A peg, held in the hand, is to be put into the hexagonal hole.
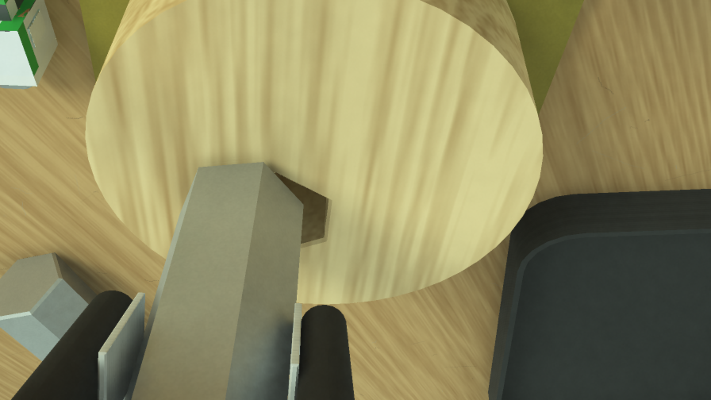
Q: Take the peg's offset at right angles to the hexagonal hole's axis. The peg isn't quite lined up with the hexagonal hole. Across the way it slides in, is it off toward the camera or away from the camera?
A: toward
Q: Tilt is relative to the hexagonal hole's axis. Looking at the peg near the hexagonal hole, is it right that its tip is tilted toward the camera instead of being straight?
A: No
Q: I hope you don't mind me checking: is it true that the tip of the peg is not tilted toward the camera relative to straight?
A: Yes
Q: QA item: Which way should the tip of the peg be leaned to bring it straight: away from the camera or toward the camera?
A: The tip should be leaned 11° toward the camera.
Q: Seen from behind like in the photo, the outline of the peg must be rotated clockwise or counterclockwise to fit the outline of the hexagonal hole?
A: counterclockwise
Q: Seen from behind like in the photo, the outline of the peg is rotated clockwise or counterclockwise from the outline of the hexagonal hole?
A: clockwise
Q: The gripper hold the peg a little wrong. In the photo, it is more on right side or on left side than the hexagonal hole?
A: Left side
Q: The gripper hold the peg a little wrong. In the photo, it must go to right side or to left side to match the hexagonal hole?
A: Right side
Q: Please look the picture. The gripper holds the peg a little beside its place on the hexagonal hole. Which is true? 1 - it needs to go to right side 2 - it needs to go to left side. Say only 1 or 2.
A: 1
